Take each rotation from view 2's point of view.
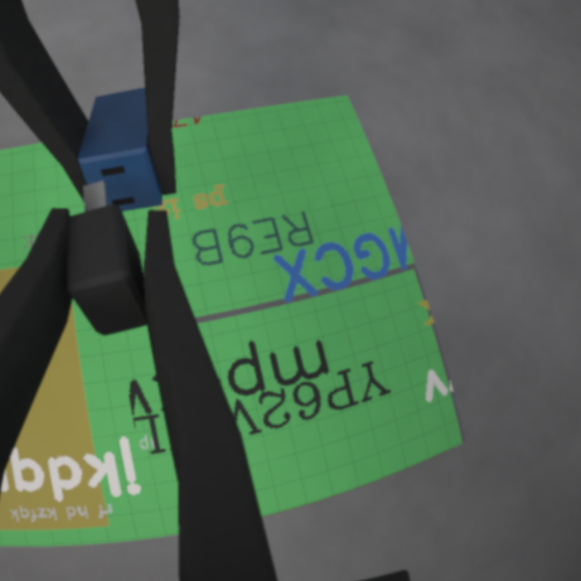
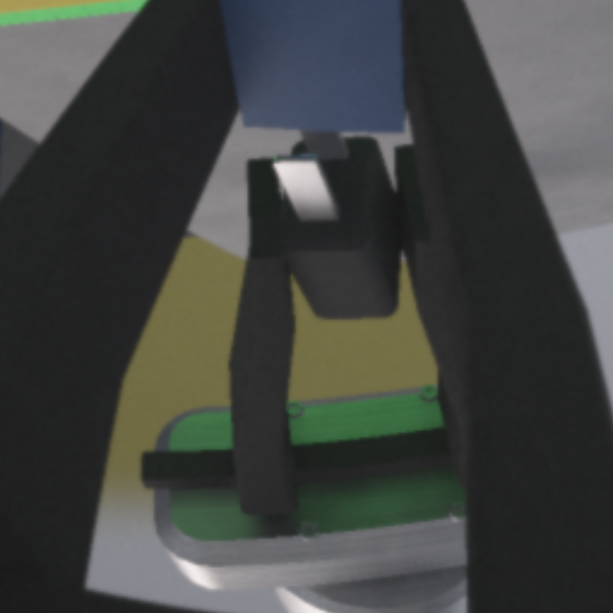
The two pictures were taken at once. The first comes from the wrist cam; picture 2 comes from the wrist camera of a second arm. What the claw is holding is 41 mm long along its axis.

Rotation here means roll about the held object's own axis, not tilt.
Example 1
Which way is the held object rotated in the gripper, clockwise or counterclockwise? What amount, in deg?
clockwise, 13°
